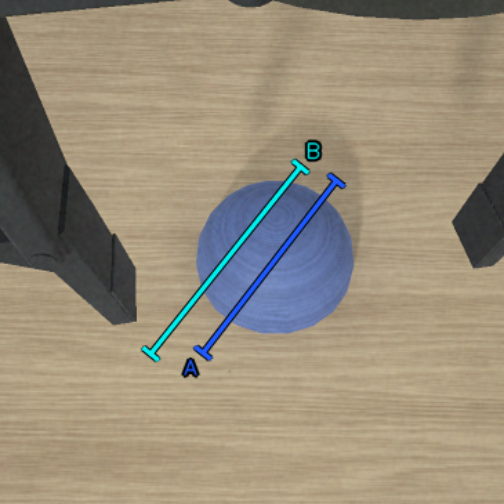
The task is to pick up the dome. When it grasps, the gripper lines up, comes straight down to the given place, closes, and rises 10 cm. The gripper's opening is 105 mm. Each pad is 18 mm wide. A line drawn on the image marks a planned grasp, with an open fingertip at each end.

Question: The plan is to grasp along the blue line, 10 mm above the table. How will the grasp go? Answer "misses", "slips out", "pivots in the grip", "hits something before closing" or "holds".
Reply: holds
